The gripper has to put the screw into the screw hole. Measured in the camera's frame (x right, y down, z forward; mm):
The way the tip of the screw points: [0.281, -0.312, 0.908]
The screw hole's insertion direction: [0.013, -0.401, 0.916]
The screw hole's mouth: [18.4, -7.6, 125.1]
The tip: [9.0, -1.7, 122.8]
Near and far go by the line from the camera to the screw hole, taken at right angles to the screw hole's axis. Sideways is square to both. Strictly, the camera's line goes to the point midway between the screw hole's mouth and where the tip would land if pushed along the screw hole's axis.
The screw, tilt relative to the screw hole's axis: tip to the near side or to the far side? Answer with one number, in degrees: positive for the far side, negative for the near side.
9

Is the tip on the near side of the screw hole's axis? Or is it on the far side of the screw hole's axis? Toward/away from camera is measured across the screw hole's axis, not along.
Far side

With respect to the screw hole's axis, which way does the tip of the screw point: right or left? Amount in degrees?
Right, 14°

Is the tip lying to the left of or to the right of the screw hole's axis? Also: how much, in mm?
Left, 10.1 mm
